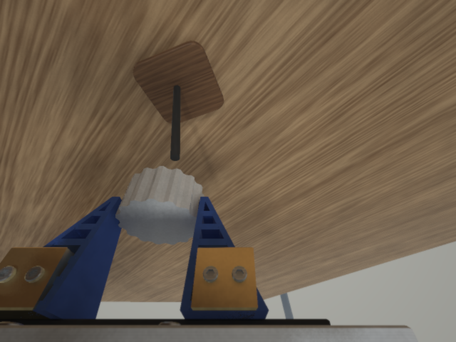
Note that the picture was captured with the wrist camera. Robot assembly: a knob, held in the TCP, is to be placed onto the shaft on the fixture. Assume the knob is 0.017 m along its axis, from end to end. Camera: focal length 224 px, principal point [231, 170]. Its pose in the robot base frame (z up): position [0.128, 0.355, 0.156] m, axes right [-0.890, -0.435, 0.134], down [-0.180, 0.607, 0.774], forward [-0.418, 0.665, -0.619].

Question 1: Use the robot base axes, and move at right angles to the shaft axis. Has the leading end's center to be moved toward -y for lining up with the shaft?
Yes
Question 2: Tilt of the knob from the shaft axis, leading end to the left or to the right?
Right
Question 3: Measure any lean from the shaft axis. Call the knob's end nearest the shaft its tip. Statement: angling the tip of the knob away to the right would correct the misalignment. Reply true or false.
false
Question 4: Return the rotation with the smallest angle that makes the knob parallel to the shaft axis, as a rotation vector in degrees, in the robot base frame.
[-3, -10, 0]
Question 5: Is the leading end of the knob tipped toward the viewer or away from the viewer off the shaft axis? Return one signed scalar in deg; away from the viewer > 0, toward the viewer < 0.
5.5
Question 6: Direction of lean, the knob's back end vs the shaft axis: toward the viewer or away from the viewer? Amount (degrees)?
Toward, 5.5 deg
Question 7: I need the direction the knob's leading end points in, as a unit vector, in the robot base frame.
[-0.18, 0.06, -0.98]
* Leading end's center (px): [167, 192]
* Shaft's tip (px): [175, 157]
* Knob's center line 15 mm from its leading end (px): [160, 219]
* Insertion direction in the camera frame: [-0.13, -0.77, 0.62]
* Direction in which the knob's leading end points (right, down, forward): [0.00, -0.70, 0.72]
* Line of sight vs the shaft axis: 47.6 deg
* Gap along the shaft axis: 22.0 mm
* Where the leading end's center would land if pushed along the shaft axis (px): [169, 158]
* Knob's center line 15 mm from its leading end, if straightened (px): [166, 221]
